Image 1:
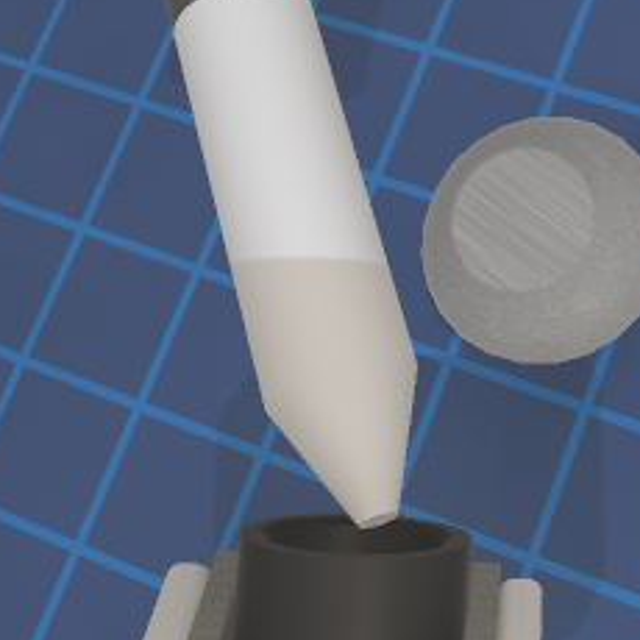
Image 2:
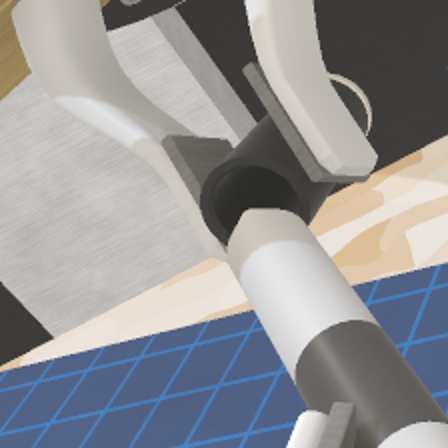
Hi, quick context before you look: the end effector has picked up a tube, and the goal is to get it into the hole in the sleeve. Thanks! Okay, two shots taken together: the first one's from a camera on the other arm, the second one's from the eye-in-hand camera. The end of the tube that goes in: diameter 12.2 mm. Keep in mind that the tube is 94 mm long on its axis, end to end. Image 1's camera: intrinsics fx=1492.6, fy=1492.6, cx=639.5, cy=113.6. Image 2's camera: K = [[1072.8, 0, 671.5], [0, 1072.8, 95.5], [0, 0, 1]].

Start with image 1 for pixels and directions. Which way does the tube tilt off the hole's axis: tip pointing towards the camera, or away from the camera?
towards
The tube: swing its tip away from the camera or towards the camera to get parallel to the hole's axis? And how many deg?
25 degrees away
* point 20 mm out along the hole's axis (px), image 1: (378,268)
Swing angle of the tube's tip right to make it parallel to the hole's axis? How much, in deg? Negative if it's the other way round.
-19
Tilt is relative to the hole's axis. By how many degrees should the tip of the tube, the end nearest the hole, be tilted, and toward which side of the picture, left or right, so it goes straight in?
19° to the left
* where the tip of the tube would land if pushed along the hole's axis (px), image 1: (377,533)
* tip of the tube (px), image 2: (250,218)
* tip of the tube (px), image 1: (378,520)
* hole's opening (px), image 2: (255,206)
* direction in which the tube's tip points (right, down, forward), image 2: [-0.56, -0.31, 0.77]
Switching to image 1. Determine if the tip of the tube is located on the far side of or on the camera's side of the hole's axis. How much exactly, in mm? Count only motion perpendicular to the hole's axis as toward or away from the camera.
1 mm to the far side
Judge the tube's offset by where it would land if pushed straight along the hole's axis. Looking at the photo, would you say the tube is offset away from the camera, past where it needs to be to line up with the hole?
Yes
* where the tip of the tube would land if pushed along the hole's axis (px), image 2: (252,215)
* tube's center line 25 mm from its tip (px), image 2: (295,288)
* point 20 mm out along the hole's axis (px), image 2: (210,263)
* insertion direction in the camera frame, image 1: [-0.06, 0.99, -0.09]
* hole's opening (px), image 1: (357,534)
